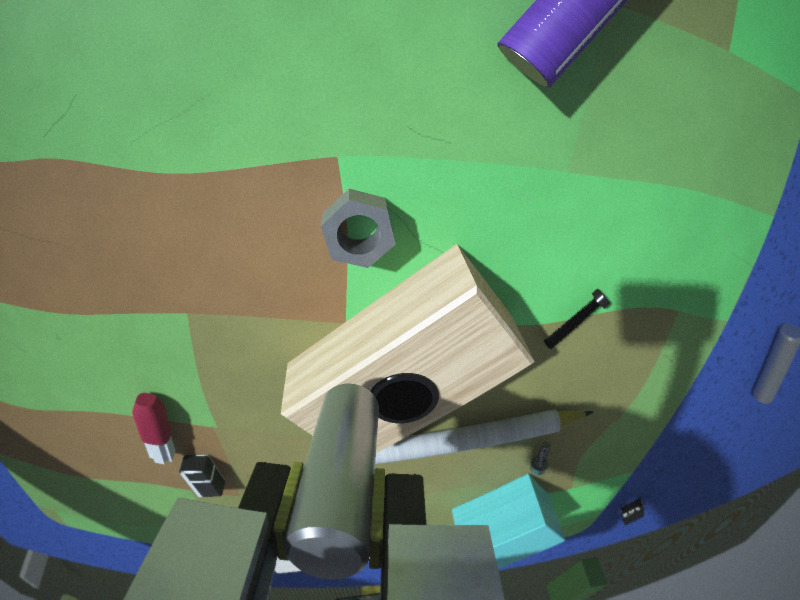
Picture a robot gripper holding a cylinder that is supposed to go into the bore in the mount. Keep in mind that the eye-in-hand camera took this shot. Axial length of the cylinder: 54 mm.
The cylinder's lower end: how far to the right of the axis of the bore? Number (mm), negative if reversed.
-16.0
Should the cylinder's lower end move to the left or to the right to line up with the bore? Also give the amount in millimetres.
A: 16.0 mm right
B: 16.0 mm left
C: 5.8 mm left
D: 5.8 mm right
A
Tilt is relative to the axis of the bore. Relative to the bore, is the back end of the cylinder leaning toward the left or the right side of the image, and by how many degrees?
Toward the left side, 4.9 degrees
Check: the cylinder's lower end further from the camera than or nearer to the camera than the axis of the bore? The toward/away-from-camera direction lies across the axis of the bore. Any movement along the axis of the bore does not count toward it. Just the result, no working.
Nearer
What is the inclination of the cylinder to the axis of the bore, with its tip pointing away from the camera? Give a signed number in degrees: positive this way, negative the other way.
14.8
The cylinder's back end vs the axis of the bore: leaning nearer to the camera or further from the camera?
Nearer
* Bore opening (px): [403, 401]
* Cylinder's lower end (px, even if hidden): [350, 405]
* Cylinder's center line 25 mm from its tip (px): [341, 461]
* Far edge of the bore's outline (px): [404, 419]
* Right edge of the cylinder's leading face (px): [374, 404]
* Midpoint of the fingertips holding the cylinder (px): [339, 480]
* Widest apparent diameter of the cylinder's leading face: 47 px
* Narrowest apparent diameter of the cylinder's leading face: 39 px
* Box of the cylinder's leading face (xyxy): [327, 385, 374, 424]
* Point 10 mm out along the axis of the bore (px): [407, 424]
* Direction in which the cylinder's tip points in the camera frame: [0.00, -0.32, 0.95]
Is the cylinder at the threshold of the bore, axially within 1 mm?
No
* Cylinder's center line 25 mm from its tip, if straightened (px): [353, 479]
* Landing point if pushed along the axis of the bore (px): [350, 381]
